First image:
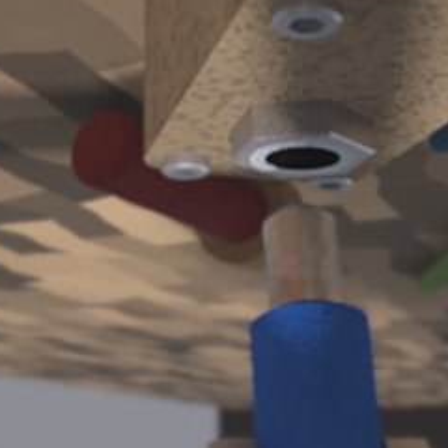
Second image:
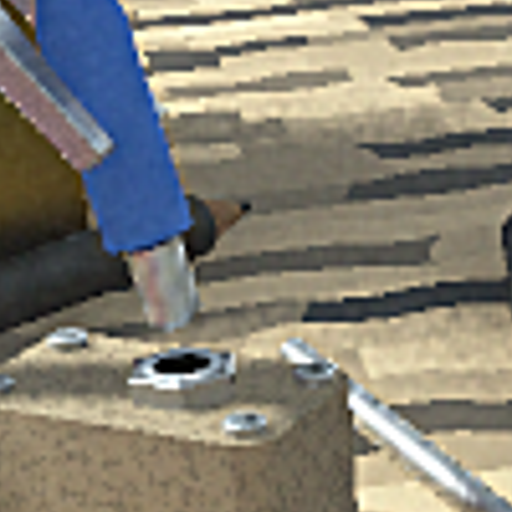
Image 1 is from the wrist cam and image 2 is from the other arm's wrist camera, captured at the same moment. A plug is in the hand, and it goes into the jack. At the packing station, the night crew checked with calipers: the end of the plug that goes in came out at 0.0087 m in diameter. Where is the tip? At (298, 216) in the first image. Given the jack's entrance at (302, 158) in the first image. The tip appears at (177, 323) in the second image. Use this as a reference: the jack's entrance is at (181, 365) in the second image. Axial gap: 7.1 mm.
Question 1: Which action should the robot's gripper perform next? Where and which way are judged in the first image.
Swing the plug's back end 4° left and 14° away from the camera, pivoting on its tip. Shift the plug 0.7 mm right. Then slide it straight in.
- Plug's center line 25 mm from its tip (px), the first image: (316, 419)
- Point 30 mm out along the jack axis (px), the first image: (306, 410)
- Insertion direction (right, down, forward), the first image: [0.02, -1.00, 0.07]
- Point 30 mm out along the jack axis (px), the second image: (164, 176)
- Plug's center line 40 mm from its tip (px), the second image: (95, 69)
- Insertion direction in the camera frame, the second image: [0.08, 0.91, 0.41]
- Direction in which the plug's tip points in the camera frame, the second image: [0.30, 0.91, 0.28]
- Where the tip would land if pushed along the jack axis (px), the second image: (181, 366)
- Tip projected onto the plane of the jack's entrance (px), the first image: (296, 159)

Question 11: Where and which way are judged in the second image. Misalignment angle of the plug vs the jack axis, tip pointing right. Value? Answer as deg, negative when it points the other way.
12

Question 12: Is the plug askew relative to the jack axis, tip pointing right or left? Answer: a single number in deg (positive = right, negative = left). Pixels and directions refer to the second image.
12
